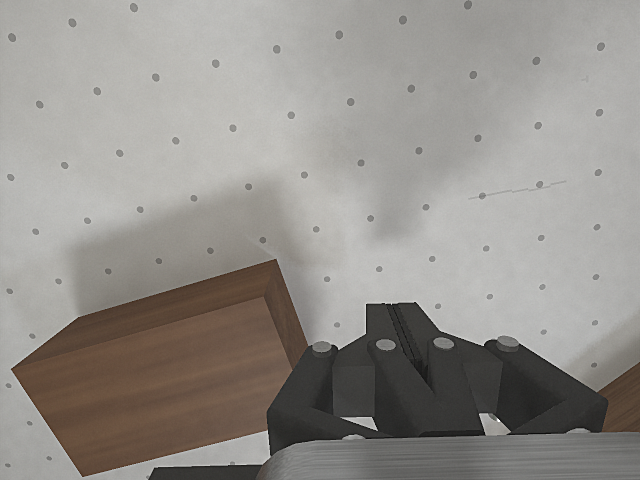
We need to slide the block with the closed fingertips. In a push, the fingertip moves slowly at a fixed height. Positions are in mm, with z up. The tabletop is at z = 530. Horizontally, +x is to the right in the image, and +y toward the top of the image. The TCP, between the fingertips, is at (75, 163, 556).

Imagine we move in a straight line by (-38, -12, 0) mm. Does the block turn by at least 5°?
No
